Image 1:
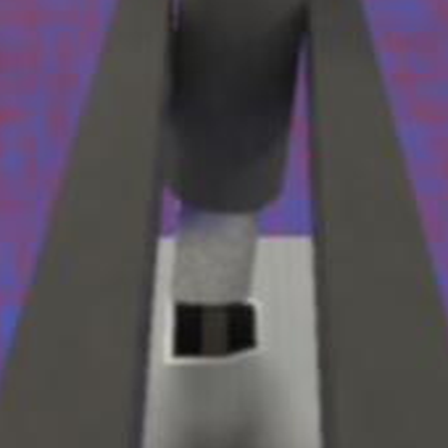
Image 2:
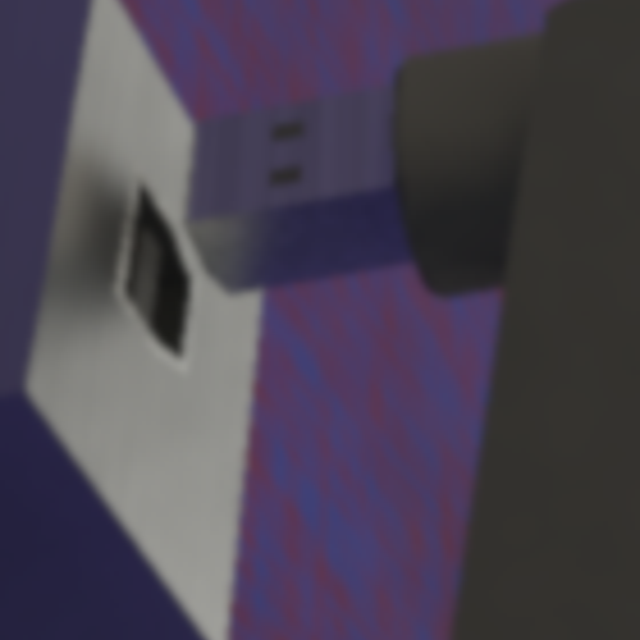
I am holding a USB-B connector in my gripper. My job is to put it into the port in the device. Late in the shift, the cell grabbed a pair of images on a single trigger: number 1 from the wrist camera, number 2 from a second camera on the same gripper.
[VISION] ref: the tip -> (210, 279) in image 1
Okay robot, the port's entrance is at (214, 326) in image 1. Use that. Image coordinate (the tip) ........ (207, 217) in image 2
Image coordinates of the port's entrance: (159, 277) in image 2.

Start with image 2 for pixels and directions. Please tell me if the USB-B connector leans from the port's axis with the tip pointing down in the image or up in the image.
Up

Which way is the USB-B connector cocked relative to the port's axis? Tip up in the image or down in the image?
Up

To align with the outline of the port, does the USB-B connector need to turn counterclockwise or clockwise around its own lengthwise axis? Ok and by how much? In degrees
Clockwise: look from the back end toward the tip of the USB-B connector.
Counterclockwise, 1.7°

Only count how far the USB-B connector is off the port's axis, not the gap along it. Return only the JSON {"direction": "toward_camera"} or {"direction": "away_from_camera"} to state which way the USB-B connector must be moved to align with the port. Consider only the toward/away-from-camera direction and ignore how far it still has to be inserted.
{"direction": "toward_camera"}

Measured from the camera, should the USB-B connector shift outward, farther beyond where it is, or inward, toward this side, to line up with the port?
Inward

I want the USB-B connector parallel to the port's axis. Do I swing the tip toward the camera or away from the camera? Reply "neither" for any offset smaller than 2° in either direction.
Away

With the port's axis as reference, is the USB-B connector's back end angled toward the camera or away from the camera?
Away

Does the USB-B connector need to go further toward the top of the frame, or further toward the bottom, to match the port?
Further toward the bottom
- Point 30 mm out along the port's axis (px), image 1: (217, 46)
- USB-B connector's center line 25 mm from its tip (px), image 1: (236, 43)
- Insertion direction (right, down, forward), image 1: [-0.03, 0.89, 0.46]
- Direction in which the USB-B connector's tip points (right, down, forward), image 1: [-0.11, 0.90, 0.41]
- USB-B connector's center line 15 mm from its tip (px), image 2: (468, 169)
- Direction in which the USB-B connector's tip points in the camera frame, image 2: [-0.98, 0.18, 0.09]
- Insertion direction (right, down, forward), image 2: [-0.96, 0.20, 0.18]
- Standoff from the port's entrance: 2.6 mm
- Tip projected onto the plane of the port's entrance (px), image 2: (163, 226)
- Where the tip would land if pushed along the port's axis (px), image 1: (210, 301)

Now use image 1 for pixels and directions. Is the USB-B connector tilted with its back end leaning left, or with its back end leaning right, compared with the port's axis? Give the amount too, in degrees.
Right, 4.9°
